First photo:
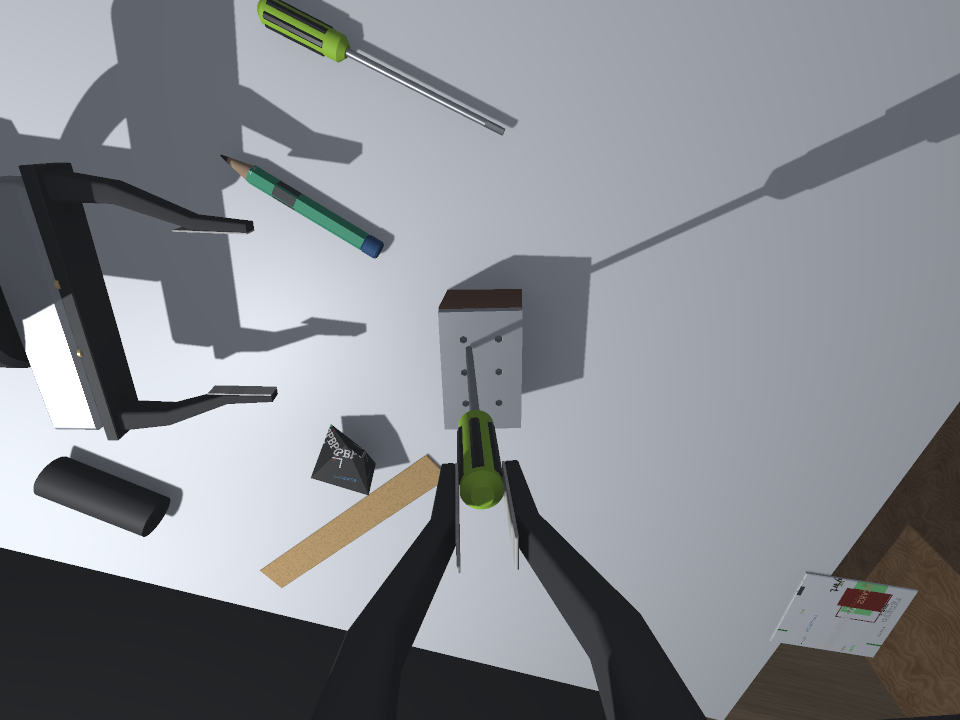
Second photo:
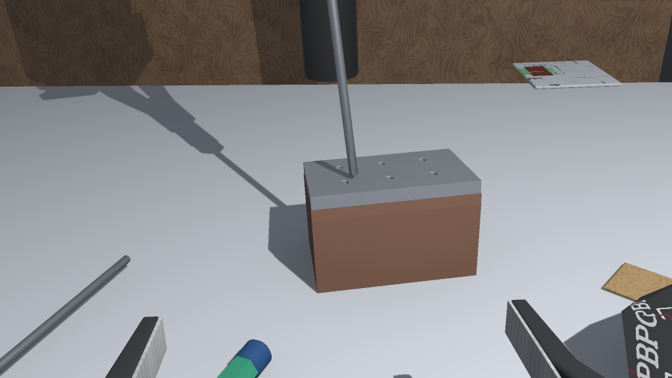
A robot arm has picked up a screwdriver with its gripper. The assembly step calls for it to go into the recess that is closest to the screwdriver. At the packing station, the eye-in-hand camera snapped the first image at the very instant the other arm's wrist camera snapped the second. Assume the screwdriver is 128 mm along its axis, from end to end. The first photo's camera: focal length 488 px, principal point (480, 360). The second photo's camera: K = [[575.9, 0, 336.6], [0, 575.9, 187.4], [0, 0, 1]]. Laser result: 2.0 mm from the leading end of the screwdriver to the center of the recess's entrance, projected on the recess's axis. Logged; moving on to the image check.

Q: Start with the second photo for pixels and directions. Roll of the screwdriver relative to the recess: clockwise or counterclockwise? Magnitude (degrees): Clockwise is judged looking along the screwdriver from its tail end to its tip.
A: Hard to tell from this view: somewhere between 27.0° clockwise and 6.0° counterclockwise. I'd look again from closer, or from another side.
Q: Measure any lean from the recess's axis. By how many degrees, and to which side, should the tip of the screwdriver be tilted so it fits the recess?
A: 4.1° to the left
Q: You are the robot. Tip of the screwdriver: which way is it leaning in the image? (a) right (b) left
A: a
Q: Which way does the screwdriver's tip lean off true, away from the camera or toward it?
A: Toward
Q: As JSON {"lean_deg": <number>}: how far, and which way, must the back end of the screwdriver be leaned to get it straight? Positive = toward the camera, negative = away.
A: {"lean_deg": 2.1}
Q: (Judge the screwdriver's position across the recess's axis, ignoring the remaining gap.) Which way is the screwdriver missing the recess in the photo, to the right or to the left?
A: It's missing it to the right.
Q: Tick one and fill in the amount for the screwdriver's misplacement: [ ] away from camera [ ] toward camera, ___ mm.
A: Away from camera, 3 mm
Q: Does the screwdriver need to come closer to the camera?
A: Yes.
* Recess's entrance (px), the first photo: (463, 339)
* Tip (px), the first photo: (468, 348)
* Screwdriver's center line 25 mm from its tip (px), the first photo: (470, 365)
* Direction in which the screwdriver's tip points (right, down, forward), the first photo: [-0.05, -0.33, 0.94]
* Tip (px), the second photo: (353, 174)
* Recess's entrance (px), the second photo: (344, 182)
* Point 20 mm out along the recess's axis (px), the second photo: (341, 134)
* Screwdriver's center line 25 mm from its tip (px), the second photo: (346, 114)
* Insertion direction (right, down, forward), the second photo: [0.06, 0.93, 0.37]
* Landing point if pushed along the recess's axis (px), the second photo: (354, 179)
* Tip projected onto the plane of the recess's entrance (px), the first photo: (468, 347)
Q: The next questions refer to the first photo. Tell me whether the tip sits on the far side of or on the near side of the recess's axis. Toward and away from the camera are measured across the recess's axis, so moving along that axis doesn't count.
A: Far side
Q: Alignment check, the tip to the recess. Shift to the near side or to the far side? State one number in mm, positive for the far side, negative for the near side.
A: -4
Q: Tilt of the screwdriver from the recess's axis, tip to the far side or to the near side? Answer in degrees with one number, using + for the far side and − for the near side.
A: 4.0
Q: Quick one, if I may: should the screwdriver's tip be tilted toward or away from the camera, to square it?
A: Toward
